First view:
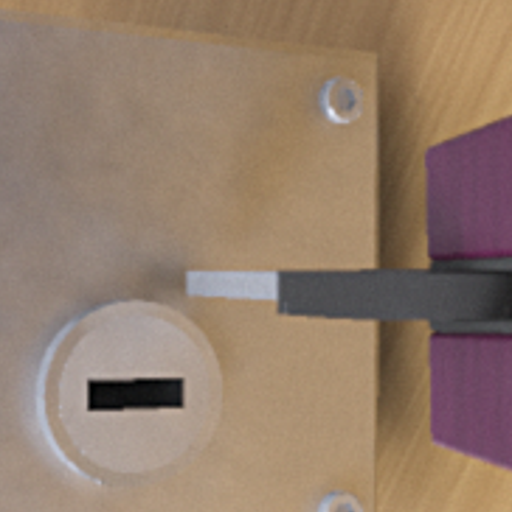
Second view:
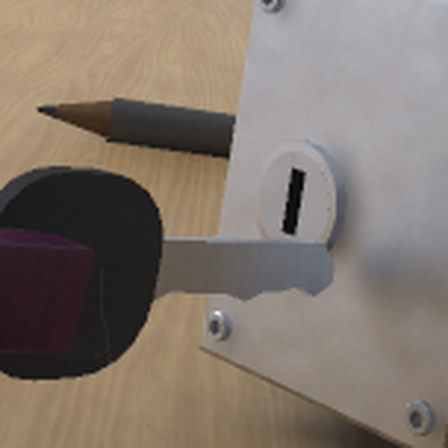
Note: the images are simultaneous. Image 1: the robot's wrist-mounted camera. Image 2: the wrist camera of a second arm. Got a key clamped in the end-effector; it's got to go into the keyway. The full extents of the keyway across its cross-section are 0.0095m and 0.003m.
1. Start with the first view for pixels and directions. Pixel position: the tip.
[217, 282]
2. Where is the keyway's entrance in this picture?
[136, 394]
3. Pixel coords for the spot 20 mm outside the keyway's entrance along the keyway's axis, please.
[238, 406]
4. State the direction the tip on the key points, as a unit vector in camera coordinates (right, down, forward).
[-0.60, -0.05, 0.80]
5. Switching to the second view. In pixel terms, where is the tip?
[328, 272]
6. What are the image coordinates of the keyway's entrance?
[293, 202]
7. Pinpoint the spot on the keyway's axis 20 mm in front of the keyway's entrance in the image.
[184, 204]
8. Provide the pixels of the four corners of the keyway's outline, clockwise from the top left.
[292, 167], [306, 171], [295, 236], [281, 231]
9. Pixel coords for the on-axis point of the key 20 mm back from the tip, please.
[217, 272]
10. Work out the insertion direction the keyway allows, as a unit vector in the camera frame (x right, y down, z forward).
[0.64, 0.05, 0.77]
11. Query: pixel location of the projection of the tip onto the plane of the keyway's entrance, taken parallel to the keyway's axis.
[335, 272]
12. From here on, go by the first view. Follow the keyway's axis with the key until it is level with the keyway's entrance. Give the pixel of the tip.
[211, 282]
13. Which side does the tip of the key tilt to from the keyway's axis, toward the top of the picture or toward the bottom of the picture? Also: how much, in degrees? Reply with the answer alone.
1° up
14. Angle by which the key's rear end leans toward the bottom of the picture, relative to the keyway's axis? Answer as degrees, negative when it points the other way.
1
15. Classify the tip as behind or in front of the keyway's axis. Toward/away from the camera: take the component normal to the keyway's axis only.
Behind
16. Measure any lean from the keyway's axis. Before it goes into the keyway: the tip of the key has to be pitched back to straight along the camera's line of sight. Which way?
Toward the lens
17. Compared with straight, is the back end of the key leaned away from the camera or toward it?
Toward the camera
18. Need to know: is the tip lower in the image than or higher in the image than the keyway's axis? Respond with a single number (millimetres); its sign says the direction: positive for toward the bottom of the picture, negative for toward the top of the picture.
-11
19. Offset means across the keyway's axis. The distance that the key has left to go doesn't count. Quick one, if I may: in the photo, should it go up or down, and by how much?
Down, 11 mm
